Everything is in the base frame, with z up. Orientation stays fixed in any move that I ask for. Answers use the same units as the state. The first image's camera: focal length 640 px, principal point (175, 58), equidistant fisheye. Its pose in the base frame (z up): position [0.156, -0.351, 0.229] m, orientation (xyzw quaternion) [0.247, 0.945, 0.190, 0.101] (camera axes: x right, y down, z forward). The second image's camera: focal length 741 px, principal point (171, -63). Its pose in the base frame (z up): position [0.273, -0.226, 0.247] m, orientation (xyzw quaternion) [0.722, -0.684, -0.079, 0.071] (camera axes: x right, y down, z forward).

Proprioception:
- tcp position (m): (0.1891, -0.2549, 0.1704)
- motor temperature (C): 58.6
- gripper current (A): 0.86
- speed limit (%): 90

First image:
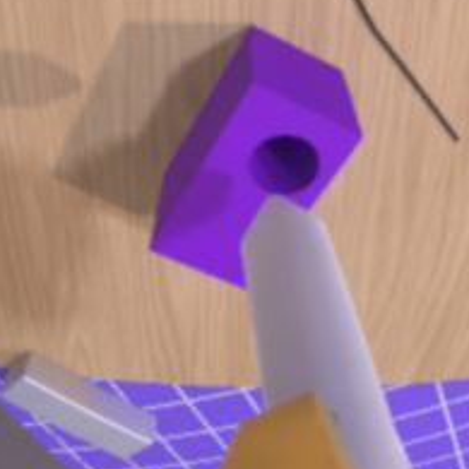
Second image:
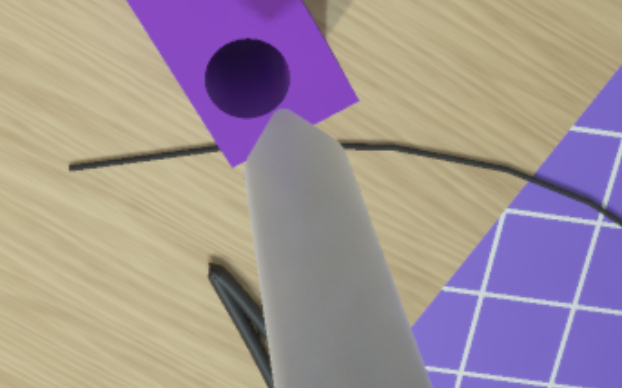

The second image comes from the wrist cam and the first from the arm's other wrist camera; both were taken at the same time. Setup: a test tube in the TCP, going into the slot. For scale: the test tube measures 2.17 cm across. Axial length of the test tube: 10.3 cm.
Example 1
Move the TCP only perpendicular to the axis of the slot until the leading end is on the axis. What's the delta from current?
(-0.0014, 0.0060, 0.0000)

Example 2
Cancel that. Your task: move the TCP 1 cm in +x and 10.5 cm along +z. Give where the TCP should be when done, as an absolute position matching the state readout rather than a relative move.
(0.1991, -0.2549, 0.2754)
